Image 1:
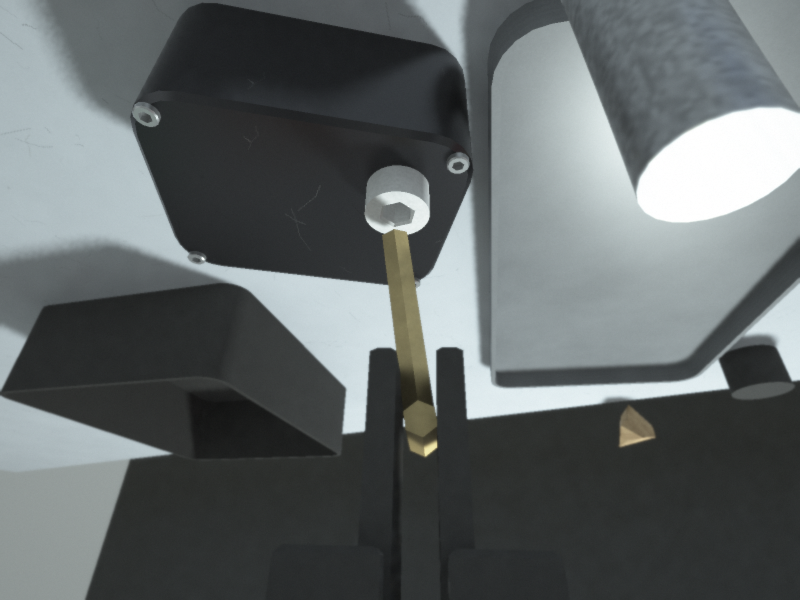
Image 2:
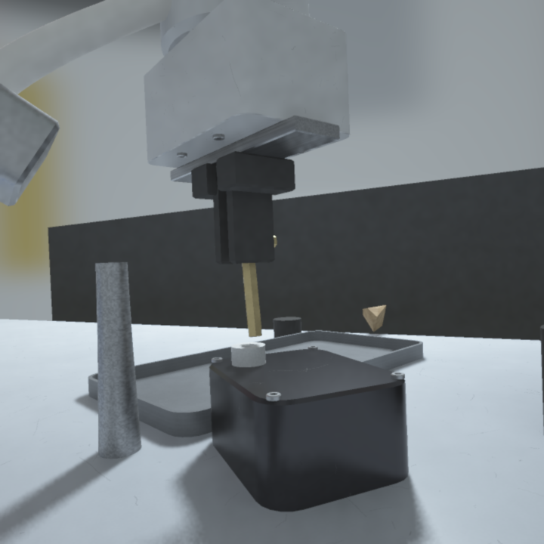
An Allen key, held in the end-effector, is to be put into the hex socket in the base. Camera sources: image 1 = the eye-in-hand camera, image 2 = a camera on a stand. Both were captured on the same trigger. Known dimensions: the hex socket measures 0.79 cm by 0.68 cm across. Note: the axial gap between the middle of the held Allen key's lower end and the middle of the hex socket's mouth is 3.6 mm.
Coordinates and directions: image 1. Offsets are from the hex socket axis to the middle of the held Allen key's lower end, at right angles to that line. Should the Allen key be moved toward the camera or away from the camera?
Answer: toward the camera
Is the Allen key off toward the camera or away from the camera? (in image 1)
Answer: away from the camera
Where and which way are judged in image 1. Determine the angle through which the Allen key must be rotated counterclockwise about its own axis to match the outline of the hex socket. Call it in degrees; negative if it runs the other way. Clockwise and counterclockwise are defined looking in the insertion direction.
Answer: -14
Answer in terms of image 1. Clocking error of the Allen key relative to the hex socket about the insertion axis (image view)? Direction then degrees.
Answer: CCW 14 deg
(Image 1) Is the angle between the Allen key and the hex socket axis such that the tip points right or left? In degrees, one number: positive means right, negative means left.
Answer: -8
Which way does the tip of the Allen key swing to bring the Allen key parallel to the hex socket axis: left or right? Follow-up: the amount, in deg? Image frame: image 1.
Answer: Right, 8 degrees
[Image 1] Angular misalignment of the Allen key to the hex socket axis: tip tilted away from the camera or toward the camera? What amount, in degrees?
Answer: Toward, 1 degree
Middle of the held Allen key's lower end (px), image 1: x=394, y=236
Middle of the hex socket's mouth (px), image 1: x=397, y=214
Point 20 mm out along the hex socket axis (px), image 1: x=394, y=284
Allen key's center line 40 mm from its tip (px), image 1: x=416, y=393
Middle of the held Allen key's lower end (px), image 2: x=255, y=336
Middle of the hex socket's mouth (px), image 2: x=248, y=345
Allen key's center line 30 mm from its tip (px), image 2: x=249, y=273
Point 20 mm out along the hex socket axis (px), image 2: x=246, y=302
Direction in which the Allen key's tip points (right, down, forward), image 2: [0.10, 0.99, -0.11]
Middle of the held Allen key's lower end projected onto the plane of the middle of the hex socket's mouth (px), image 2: x=255, y=344
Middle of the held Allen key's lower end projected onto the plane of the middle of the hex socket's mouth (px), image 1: x=395, y=225
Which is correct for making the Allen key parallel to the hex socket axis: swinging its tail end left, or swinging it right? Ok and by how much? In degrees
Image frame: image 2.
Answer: Right, 3 degrees
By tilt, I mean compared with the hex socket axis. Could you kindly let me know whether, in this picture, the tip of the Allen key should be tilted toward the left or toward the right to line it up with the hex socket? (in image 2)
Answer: The tip should be tilted toward the left.
